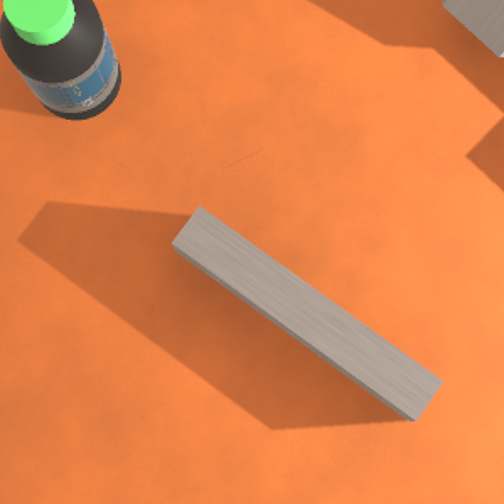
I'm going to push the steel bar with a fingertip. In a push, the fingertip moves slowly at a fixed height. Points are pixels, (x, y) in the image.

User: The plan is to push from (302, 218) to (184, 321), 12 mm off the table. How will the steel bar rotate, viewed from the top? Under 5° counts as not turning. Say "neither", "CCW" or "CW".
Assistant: CCW
